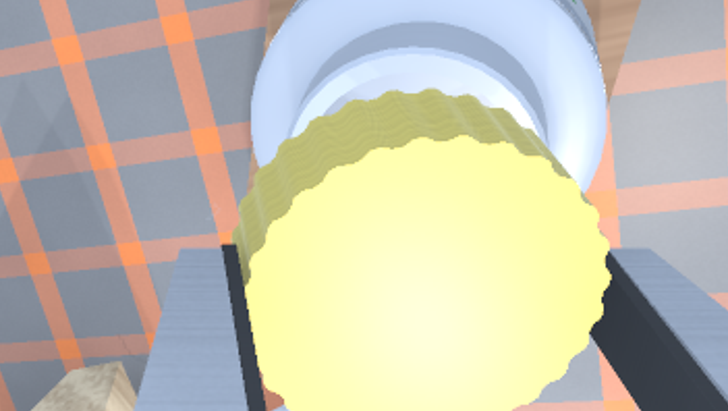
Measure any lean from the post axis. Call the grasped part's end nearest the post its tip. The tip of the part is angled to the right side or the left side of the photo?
It is angled to the left side.

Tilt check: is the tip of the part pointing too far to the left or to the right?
left

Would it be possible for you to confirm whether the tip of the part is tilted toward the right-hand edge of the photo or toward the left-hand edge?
It is tilted toward the left-hand edge.

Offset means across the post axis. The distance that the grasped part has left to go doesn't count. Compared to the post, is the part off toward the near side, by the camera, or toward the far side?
Toward the far side, 1.1 mm.

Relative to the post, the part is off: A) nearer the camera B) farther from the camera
B

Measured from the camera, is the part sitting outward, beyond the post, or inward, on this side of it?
Outward
